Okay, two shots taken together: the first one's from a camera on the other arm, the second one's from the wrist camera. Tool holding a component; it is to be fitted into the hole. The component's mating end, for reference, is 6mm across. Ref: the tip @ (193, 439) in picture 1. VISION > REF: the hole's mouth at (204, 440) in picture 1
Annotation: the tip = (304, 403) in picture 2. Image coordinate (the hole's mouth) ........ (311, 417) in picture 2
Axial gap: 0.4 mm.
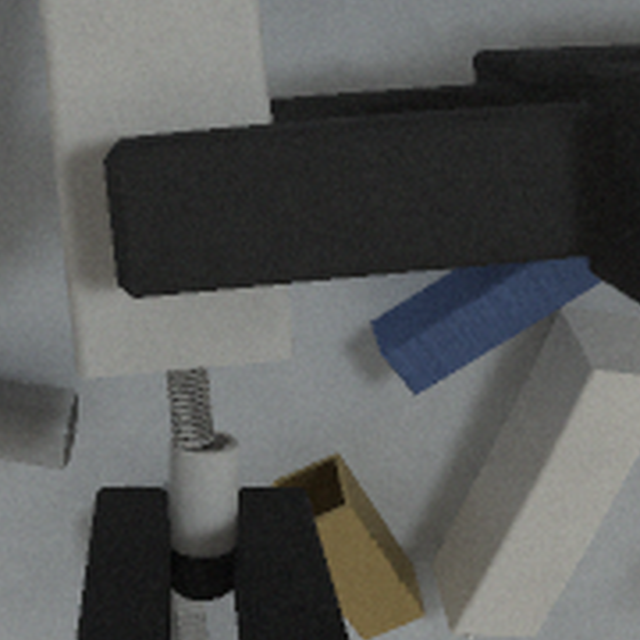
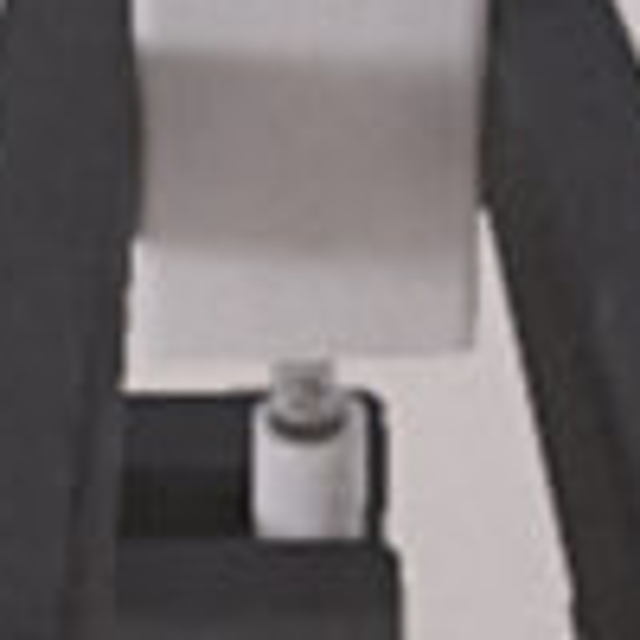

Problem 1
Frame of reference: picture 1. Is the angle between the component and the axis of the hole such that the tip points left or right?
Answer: Right
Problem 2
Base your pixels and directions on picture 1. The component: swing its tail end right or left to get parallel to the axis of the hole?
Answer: Right
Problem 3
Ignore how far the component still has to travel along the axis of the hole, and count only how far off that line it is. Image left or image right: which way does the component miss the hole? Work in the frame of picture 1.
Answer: Image left
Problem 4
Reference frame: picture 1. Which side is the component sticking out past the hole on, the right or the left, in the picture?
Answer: left
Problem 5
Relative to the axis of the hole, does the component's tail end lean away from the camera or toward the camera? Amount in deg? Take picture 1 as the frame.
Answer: 0 degrees
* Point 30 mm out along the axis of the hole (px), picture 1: (206, 232)
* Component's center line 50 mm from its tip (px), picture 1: (157, 82)
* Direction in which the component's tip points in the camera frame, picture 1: [0.10, 0.95, 0.28]
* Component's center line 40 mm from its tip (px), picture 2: (305, 17)
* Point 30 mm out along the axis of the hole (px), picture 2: (312, 156)
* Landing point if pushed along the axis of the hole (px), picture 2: (304, 406)
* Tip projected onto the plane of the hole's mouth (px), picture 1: (193, 442)
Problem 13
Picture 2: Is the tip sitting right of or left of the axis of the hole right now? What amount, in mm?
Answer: Left, 0.6 mm
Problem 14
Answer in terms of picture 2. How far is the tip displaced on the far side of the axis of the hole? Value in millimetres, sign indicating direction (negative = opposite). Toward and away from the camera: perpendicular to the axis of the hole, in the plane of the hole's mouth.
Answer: 1.5
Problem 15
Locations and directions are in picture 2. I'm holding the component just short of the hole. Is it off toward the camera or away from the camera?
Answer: It's off away from the camera.
